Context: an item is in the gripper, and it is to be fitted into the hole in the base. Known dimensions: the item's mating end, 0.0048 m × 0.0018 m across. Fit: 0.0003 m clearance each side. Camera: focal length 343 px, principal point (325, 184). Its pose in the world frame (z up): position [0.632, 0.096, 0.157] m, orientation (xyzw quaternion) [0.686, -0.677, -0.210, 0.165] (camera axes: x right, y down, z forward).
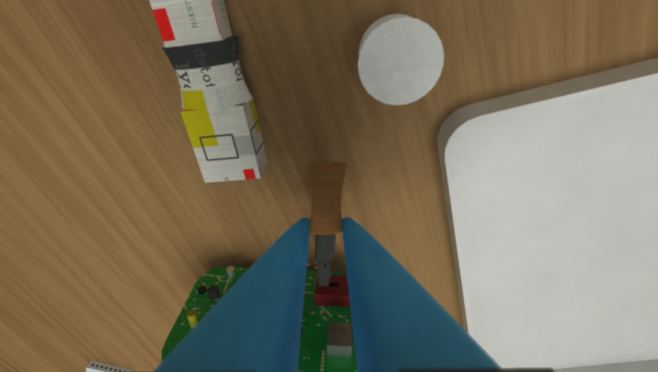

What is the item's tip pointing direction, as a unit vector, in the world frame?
[-1.00, 0.03, -0.01]
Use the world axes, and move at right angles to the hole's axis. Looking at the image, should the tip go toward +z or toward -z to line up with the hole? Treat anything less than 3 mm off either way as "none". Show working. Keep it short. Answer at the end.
Move to the right ≈ 4.4 mm, along [0.00, -1.00, -0.06]
Move away from the viewer ≈ 2.1 mm, along [0.00, 0.06, -1.00]
z: 4.4 × -0.06 + 2.1 × -1.0 = -2.4 mm
So: none
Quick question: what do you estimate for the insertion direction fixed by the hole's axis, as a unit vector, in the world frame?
[-1.00, 0.00, 0.00]
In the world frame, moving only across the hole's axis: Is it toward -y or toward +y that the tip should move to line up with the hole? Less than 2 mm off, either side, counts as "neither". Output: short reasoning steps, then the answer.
Move to the right ≈ 4.4 mm, along [0.00, -1.00, -0.06]
Move away from the viewer ≈ 2.1 mm, along [0.00, 0.06, -1.00]
y: 4.4 × -1.0 + 2.1 × 0.06 = -4.3 mm
So: -y
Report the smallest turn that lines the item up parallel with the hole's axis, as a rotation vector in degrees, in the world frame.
[0, 1, 2]
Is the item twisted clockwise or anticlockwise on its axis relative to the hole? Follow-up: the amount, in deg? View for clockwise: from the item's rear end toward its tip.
Unclear from this view: somewhere between 1 deg anticlockwise and 30 deg anticlockwise. A closer look or another angle would help.
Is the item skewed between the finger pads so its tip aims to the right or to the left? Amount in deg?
2 deg left
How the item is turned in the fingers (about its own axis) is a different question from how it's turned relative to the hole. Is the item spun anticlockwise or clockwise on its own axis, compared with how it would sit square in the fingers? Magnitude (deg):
Can't tell exactly from this view: probably between 3 deg clockwise and 26 deg anticlockwise. I'd look again from closer, or from another side.
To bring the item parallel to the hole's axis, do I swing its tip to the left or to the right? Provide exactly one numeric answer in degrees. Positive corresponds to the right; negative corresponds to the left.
2
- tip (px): (323, 284)
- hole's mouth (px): (333, 284)
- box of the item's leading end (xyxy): [317, 282, 328, 286]
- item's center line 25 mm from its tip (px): (325, 240)
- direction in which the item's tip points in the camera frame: [-0.03, 0.85, 0.52]
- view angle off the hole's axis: 43 deg
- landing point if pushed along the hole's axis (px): (323, 288)
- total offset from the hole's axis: 4.9 mm
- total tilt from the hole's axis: 2 deg
